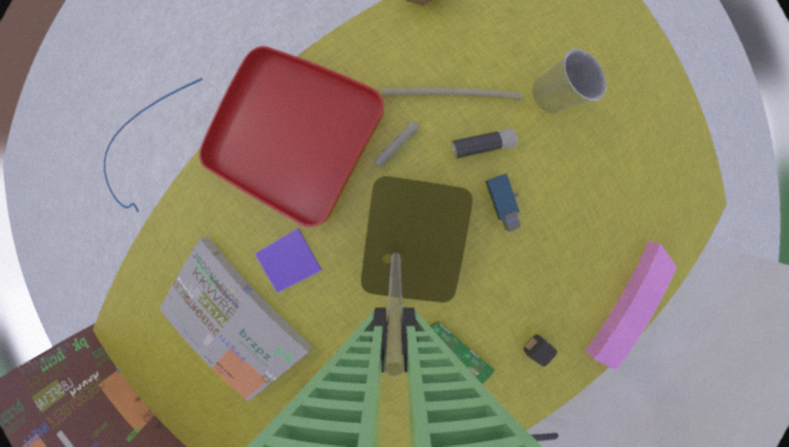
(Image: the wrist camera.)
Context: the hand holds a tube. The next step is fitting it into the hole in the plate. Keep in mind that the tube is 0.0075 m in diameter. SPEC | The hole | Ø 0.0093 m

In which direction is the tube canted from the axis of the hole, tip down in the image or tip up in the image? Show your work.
Tip at (395,256)
50 mm back along its center line: (395,277)
If it were straight, that would be at (396,275)
The difference has a component of 2.1 px down in the image
At about 1.4 px/mm, that's 2.1 / 1.4 = 1.5 mm
Its back end leans asin(1.5 / 50) = 2° that way, so its tip points up in the image
Answer: Up

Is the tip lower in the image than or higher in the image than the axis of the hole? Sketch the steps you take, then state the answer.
Tip at (395,256), hole at (387,259)
Gap along the axis ≈ 11.2 mm
Pushed straight in, it lands at (395,253)
Its miss has a component of 5.5 px up in the image
Scale that way ≈ 1.08 px/mm
Offset = 5.5 / 1.08 = 5.1 mm
Answer: Higher

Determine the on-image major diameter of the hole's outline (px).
10 px

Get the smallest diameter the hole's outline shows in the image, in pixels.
10 px

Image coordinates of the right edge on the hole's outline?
(392,259)

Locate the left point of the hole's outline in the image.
(382,259)

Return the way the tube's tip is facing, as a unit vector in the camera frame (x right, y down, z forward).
[0.01, -0.16, 0.99]

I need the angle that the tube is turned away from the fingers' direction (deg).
3°
